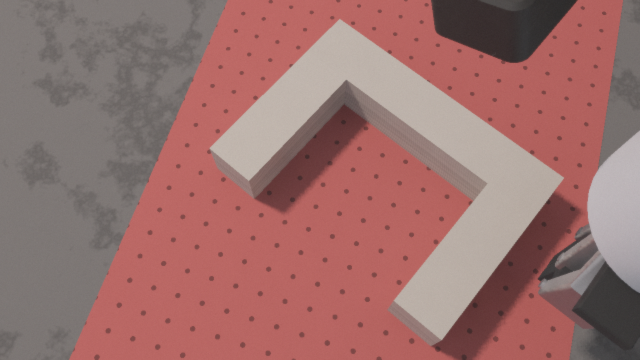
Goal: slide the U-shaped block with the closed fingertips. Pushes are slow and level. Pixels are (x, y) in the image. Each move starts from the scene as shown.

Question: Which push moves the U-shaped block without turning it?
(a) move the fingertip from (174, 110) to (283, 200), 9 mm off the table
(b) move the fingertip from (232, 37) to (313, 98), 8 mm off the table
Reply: (b)

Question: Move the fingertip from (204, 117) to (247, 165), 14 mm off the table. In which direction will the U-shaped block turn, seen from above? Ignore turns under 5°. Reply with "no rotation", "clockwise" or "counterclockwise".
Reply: counterclockwise

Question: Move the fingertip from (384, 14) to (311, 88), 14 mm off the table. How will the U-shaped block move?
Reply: It slides, and turns counterclockwise by about 20° (seen from above).

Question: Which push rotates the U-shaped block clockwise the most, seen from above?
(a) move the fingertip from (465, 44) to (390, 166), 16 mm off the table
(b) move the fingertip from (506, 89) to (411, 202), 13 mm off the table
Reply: (b)

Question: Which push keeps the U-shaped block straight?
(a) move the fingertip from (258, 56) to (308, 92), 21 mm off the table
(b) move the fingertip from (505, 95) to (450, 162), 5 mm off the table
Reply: (a)

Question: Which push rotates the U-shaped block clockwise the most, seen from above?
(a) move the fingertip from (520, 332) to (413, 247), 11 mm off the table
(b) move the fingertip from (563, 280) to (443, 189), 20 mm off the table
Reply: (a)
